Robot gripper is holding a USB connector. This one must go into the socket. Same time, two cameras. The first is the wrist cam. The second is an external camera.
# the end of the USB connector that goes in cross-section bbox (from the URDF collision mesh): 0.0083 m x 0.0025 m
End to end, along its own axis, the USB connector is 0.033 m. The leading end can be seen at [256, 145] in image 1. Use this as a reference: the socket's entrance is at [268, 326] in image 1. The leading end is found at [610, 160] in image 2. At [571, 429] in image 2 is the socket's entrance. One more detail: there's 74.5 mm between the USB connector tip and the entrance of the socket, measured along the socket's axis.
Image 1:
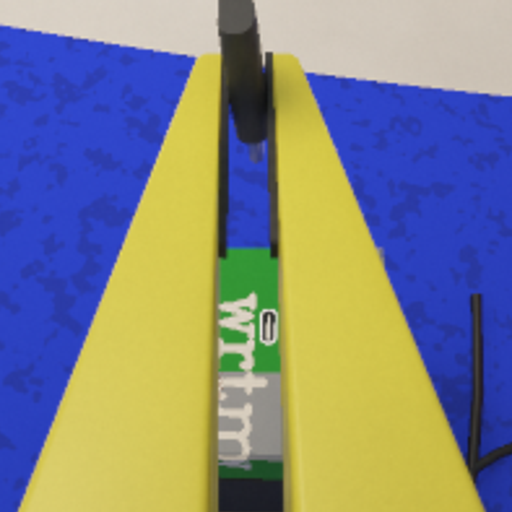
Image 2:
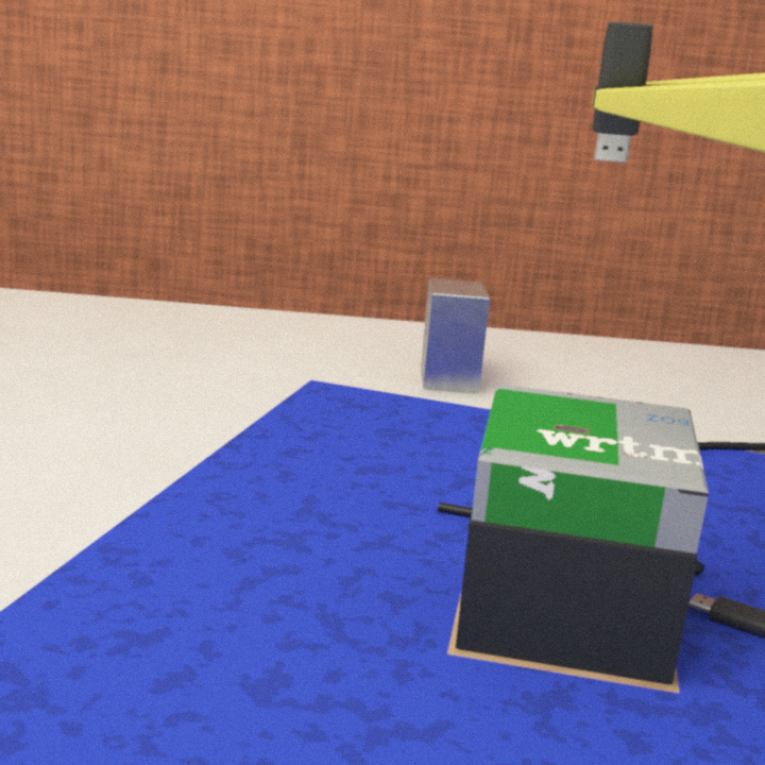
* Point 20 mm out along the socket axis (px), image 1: [267, 289]
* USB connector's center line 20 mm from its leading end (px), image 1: [244, 67]
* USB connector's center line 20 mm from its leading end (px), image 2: [622, 79]
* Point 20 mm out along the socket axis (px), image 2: [581, 361]
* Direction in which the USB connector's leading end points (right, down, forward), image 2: [-0.05, 0.90, 0.43]
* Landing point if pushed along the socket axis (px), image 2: [571, 431]
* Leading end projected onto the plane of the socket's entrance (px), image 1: [261, 325]

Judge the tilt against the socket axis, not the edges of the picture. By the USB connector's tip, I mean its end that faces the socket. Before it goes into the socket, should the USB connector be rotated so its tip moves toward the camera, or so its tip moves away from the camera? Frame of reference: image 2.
It should be rotated so its tip moves toward the camera.

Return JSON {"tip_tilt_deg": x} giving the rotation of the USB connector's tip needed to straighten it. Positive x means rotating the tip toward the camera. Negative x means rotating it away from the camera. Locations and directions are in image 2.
{"tip_tilt_deg": 5}

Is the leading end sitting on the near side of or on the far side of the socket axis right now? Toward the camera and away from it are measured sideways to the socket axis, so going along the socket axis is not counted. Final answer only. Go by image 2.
Near side

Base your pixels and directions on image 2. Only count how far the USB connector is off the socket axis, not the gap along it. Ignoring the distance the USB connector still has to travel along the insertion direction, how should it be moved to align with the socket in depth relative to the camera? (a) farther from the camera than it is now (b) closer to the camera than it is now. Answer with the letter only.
a
